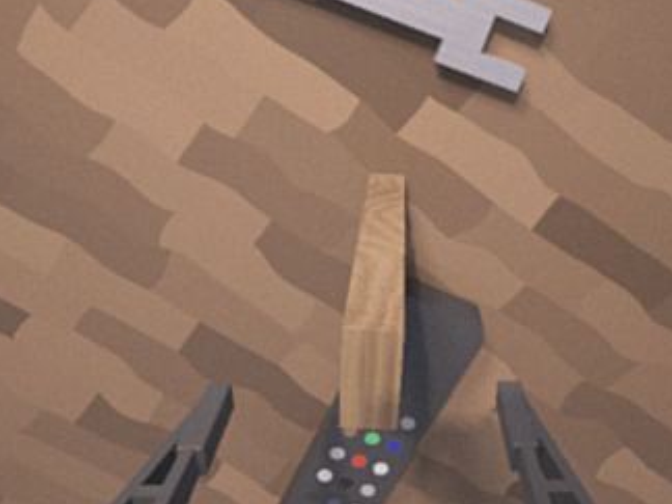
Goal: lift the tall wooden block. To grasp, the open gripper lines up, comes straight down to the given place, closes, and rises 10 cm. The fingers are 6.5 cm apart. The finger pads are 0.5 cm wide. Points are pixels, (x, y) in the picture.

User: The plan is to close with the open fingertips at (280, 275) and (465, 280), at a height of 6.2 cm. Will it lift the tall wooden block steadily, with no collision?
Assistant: Yes
